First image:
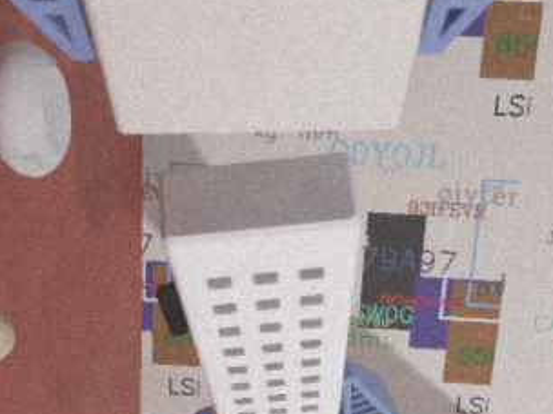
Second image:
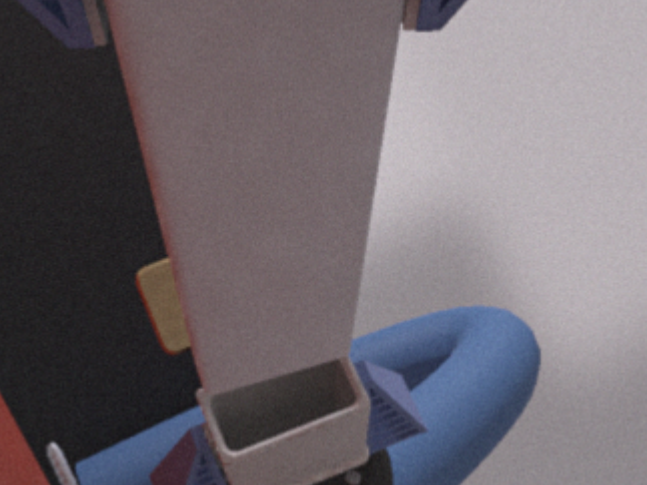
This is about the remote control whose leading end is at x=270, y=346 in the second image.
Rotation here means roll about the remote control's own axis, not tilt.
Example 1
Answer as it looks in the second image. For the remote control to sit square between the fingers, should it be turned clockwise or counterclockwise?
Clockwise

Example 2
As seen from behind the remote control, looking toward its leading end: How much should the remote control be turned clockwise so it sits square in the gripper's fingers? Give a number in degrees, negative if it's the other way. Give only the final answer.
15

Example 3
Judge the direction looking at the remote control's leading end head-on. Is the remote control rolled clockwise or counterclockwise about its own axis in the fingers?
Clockwise

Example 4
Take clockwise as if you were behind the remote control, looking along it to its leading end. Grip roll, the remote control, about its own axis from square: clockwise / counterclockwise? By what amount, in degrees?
Counterclockwise, 15°
